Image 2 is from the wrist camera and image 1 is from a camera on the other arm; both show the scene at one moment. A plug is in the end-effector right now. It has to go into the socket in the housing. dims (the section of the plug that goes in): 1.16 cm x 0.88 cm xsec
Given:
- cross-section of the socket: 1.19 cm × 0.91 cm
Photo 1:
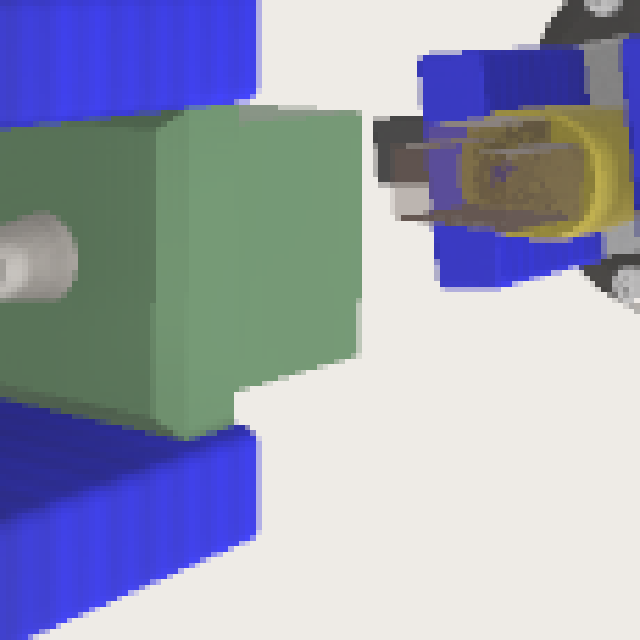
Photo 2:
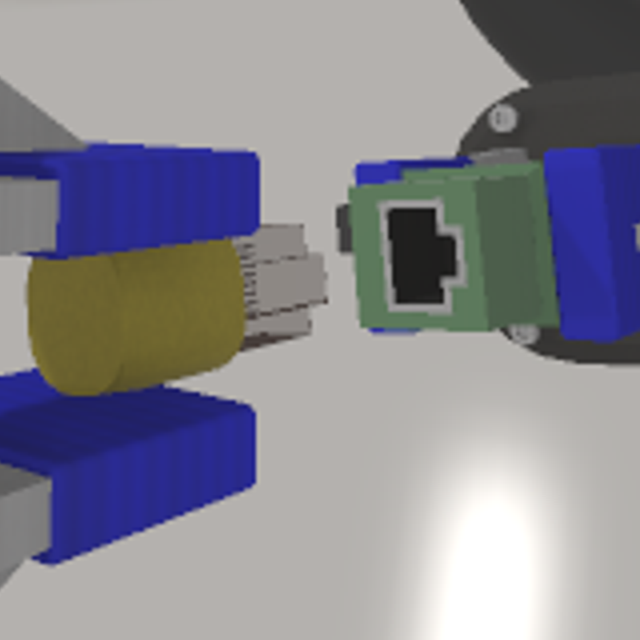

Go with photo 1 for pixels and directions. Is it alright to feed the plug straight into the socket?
Yes. It's lined up and straight, so push it straight in.
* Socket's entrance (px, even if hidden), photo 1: (256, 220)
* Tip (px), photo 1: (448, 188)
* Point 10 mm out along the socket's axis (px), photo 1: (328, 208)
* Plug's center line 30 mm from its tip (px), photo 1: (593, 163)
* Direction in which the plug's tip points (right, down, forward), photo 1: [-0.65, -0.02, -0.76]
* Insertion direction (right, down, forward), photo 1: [-0.65, -0.02, -0.76]
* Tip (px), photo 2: (282, 278)
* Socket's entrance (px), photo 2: (414, 256)
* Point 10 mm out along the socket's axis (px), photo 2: (374, 263)
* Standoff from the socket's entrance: 29 mm
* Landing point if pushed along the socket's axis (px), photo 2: (414, 255)
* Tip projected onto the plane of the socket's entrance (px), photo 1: (257, 220)
